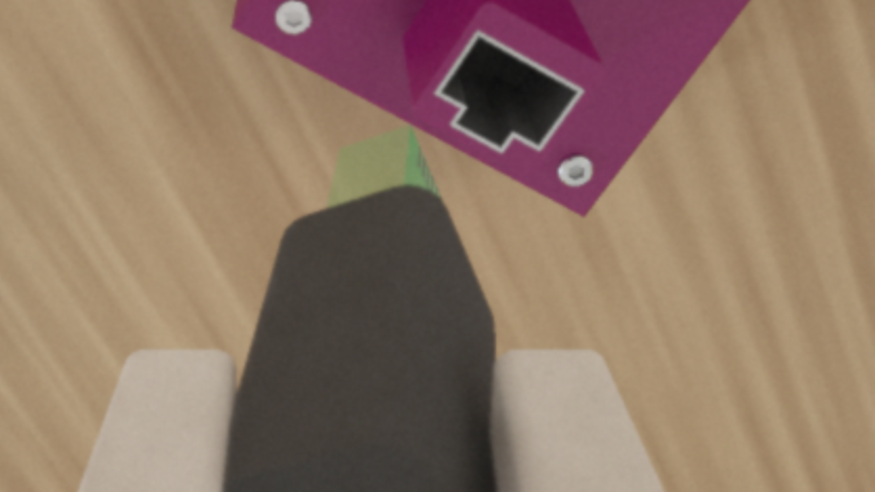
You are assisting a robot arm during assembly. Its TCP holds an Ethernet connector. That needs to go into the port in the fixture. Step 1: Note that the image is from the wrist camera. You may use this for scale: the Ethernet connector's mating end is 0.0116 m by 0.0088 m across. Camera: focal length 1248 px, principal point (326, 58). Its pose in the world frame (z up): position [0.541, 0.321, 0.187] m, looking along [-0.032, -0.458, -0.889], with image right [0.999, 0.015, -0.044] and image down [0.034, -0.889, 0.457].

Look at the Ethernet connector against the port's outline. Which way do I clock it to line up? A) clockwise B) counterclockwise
B
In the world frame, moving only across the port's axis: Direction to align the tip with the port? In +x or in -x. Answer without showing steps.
+x
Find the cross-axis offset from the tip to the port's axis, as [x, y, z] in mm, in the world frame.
[12.5, 0.2, -0.6]
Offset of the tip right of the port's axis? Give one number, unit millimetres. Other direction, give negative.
-12.1
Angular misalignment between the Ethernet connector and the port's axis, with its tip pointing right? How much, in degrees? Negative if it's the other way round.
6
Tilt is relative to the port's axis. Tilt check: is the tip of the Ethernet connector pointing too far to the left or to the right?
right
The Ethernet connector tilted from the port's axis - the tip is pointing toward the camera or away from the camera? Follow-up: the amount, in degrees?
away, 2 deg
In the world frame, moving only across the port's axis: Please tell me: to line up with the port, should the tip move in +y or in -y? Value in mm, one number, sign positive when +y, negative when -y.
0.2
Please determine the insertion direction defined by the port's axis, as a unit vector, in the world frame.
[-0.04, -0.08, -1.00]
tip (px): (399, 191)
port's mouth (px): (509, 91)
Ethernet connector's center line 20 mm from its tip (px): (384, 319)
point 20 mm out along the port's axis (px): (539, 184)
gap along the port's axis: 21.1 mm
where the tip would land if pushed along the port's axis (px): (388, 91)
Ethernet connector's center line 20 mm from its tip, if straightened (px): (414, 323)
